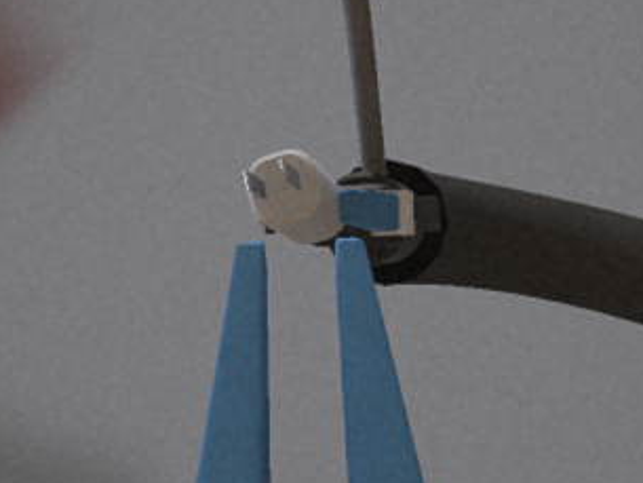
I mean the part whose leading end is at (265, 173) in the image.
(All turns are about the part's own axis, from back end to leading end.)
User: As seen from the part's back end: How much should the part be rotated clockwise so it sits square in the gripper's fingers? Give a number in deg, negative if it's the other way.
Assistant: -15
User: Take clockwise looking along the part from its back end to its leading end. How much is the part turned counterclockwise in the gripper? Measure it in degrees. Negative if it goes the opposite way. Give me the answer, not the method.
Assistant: -15
